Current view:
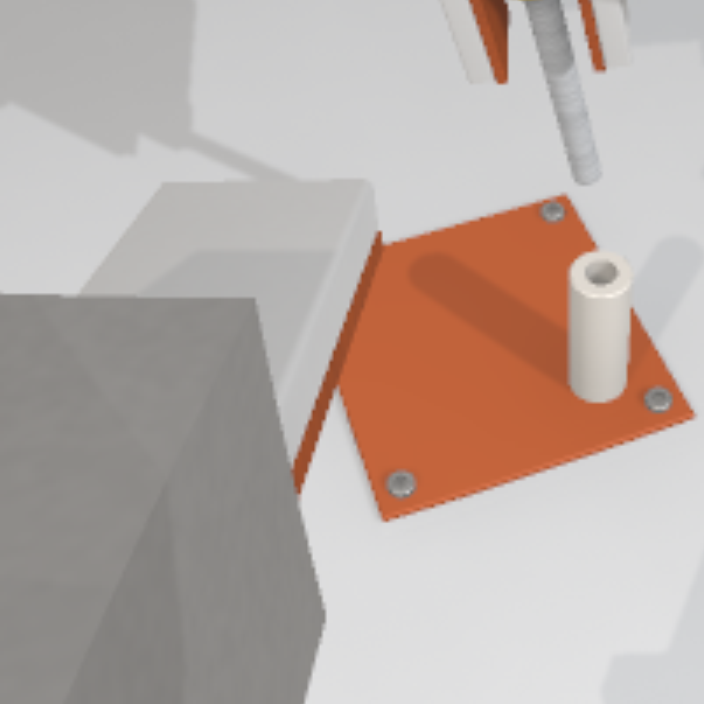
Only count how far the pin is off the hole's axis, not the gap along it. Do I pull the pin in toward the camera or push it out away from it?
Pull it in toward the camera, 2.4 mm.
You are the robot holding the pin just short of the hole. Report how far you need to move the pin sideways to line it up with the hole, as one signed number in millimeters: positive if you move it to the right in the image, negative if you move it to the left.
+2.8 mm
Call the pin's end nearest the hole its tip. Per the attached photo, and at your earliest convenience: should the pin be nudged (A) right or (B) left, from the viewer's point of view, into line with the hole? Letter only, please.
A
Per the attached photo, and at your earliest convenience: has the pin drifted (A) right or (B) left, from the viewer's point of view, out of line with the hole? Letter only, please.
B
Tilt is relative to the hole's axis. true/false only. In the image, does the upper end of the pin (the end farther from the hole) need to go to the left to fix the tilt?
false
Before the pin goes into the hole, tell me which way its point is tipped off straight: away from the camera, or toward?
Away
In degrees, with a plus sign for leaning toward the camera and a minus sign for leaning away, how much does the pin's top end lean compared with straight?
+12°
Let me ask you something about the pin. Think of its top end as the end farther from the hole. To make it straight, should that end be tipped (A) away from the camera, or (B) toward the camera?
A
